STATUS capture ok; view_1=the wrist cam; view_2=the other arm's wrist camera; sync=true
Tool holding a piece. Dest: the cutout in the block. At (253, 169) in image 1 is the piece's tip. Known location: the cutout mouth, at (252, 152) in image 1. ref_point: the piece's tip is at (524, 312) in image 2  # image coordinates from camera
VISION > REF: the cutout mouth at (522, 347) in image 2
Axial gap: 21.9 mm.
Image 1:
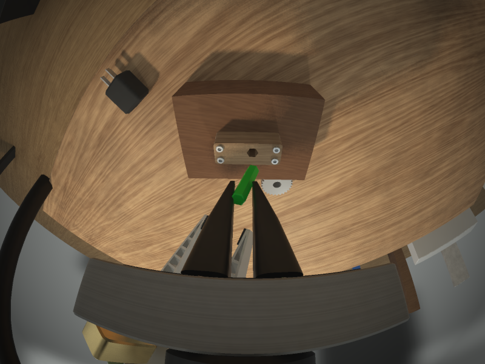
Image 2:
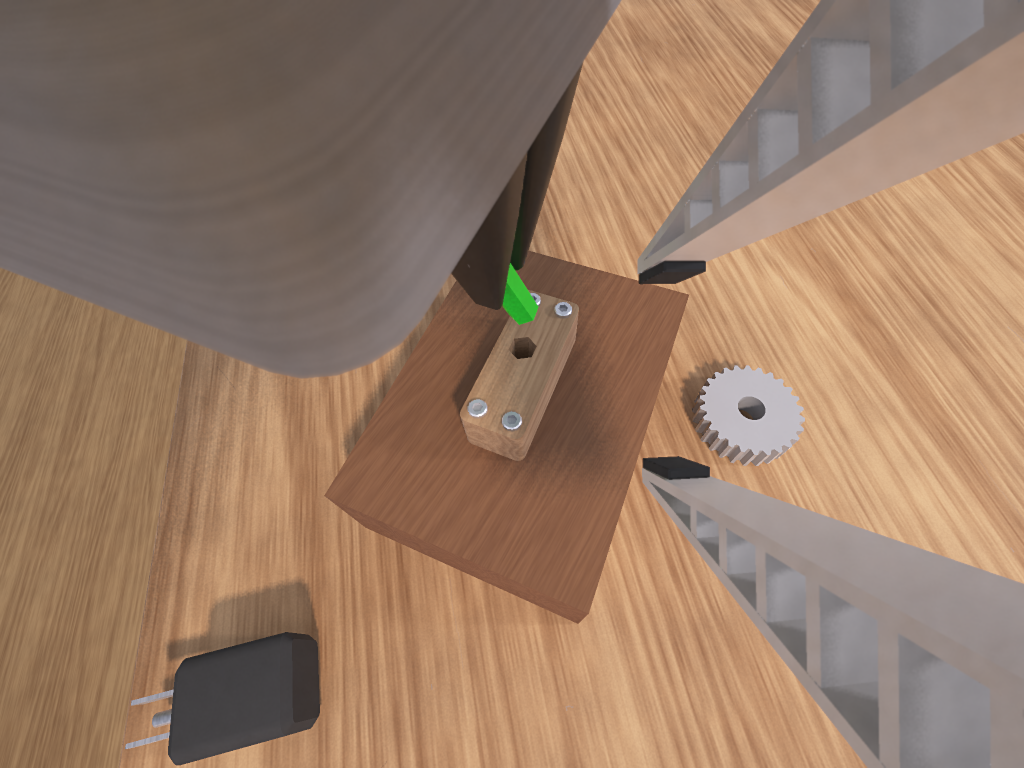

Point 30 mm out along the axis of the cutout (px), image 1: (253, 175)
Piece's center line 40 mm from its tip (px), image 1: (239, 196)
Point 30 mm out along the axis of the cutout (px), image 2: (520, 295)
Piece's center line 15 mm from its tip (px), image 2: (508, 289)
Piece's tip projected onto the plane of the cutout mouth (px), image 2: (526, 348)
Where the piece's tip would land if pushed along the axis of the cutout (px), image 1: (252, 154)
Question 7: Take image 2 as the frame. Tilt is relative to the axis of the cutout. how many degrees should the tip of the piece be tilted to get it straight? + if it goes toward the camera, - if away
+9°
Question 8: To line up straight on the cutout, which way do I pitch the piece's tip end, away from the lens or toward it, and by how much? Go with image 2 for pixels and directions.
Toward the lens, 9°
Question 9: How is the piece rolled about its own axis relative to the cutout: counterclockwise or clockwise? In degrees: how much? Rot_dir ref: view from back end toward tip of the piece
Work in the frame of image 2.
0°
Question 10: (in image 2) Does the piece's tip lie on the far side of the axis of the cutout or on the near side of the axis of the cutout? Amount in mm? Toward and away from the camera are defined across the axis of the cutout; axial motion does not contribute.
Near side, 1 mm
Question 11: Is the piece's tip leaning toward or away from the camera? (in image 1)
It's leaning away from the camera.
